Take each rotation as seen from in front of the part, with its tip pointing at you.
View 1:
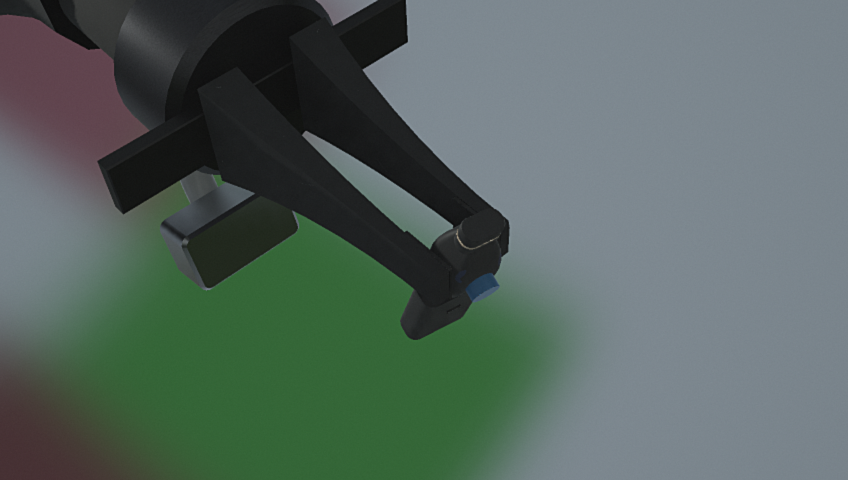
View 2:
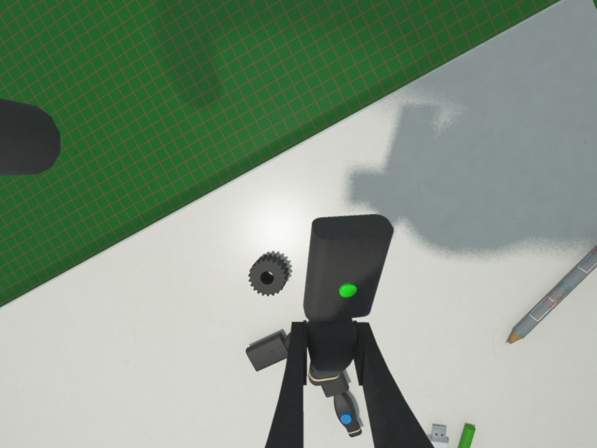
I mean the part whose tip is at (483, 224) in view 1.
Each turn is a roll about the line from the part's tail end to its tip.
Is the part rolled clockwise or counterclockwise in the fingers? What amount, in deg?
11° clockwise
